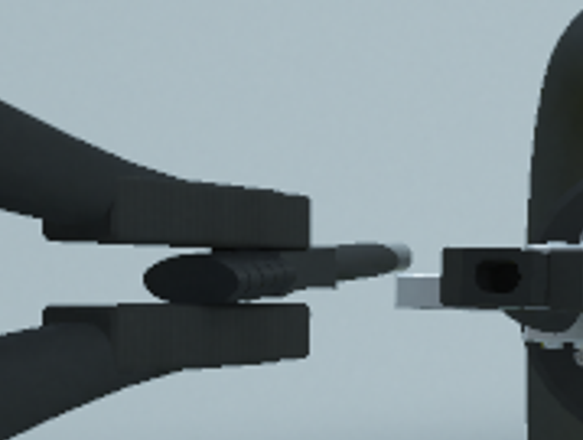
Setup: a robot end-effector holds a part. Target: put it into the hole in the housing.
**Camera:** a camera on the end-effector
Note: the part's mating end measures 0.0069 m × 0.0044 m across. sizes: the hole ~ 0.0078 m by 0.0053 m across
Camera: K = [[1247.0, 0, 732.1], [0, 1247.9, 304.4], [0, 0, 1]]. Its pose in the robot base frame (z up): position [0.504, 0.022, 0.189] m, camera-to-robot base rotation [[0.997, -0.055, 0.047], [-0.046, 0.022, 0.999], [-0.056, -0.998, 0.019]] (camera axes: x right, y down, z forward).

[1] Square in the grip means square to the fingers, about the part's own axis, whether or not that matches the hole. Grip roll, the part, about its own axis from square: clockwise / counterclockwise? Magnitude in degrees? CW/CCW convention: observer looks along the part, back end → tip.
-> 0°
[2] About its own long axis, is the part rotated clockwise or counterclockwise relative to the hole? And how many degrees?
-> counterclockwise, 1°
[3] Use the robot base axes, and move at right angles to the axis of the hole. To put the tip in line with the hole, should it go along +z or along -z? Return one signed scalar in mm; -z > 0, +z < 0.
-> 2.6
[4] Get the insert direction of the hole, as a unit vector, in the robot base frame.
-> [0.21, 0.98, -0.02]
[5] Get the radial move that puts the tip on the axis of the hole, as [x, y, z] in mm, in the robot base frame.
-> [9.1, -2.1, -2.6]
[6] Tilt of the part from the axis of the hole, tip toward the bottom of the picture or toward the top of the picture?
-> up
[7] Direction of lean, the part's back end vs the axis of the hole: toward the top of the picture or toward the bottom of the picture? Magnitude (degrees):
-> down, 7°
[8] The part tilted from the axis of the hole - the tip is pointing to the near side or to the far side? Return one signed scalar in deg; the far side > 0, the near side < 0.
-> -1
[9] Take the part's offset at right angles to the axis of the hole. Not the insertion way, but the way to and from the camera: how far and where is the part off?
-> 9.7 mm too far from the camera
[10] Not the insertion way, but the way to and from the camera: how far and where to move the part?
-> 9.7 mm closer to the camera
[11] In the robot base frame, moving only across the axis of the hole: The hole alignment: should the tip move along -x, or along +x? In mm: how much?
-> +x, 9.1 mm
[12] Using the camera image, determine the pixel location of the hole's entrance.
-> (496, 276)
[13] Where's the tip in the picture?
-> (392, 256)
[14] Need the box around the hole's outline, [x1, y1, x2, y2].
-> [473, 260, 519, 293]
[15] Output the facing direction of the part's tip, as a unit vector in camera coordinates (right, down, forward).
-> [0.21, -0.09, 0.97]
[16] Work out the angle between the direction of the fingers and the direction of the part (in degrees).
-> 8°
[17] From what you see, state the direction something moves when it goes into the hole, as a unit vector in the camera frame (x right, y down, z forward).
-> [0.17, 0.03, 0.98]
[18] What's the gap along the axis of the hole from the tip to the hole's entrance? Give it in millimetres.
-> 18.3 mm
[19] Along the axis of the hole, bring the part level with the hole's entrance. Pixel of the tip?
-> (441, 264)
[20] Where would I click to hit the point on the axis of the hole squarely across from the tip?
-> (452, 270)
